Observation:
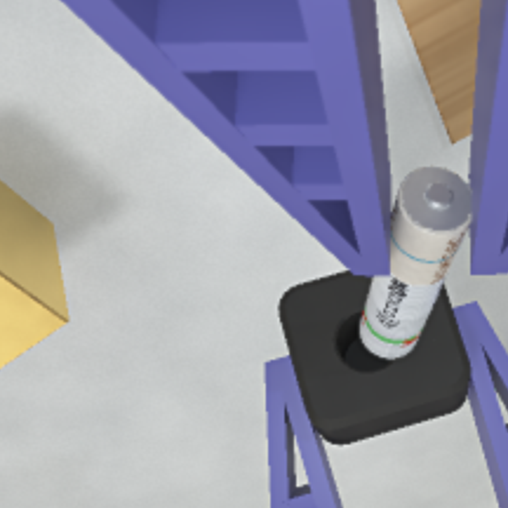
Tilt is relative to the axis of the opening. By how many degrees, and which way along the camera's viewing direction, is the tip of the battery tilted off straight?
3° toward the camera

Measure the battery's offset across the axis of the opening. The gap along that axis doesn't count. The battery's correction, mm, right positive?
-4 mm

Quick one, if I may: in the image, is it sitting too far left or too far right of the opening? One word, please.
right

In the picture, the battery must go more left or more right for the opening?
More left

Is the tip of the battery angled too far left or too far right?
Too far left
